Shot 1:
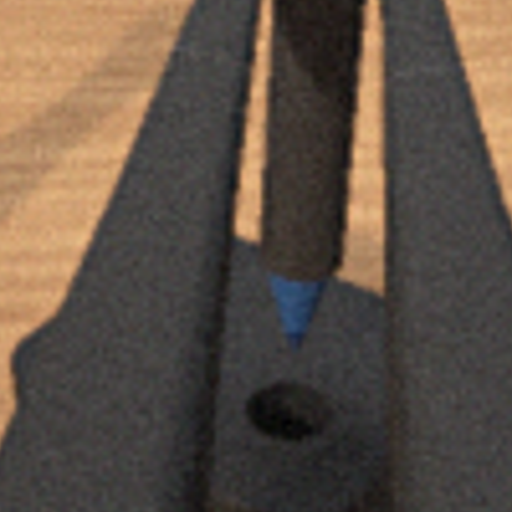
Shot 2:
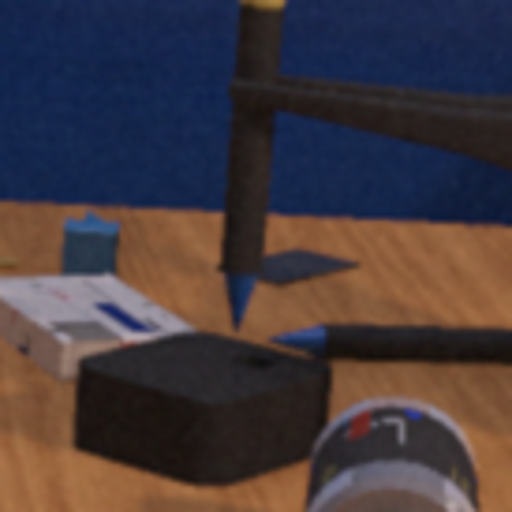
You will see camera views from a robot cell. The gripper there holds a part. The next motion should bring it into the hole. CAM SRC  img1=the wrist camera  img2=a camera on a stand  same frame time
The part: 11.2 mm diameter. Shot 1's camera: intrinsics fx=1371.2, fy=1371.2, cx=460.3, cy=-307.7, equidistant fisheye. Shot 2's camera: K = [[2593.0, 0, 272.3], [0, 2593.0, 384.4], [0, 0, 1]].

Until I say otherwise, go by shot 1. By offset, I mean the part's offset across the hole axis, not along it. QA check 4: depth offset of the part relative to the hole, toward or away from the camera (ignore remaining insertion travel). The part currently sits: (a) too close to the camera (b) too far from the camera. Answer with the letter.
b
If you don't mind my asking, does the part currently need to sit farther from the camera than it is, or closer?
closer
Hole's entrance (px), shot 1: [289, 410]
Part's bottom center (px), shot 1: [294, 348]
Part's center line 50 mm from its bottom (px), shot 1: [317, 30]
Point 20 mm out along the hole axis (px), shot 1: [293, 300]
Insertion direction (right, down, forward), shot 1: [-0.09, 0.97, 0.22]
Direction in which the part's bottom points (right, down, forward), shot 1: [-0.11, 0.97, 0.22]
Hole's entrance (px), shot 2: [252, 361]
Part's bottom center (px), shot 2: [236, 331]
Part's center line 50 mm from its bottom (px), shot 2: [251, 139]
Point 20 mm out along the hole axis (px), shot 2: [258, 286]
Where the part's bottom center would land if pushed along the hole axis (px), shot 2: [233, 359]
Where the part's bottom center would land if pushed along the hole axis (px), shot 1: [293, 387]
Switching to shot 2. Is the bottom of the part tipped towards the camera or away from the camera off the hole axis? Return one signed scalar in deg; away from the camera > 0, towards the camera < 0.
-1
